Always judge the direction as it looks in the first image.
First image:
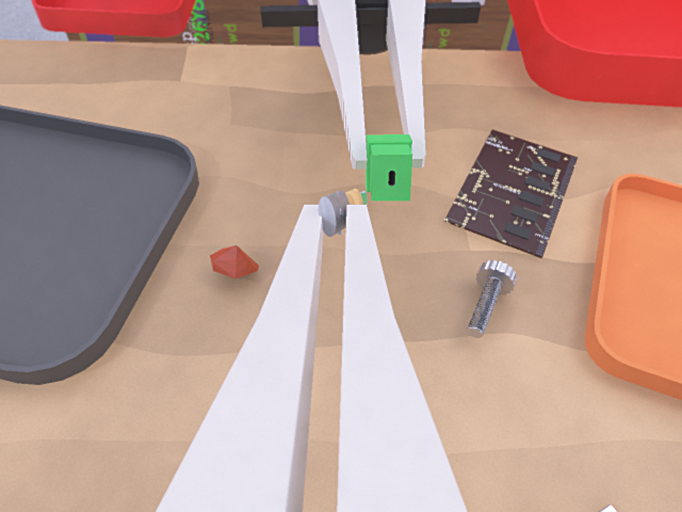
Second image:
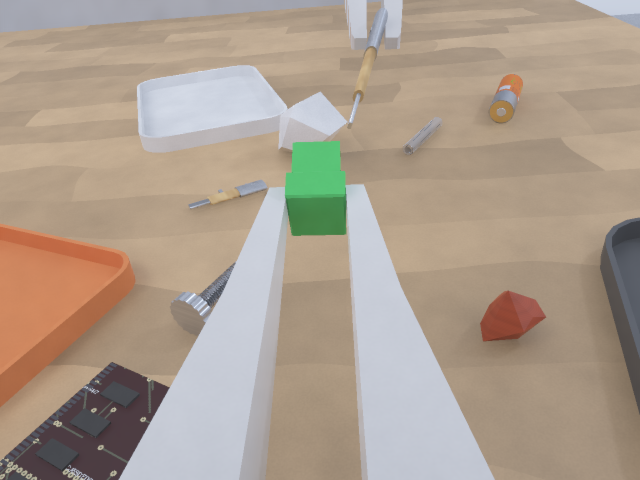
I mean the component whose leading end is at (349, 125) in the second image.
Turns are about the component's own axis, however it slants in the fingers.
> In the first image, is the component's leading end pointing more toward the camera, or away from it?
away
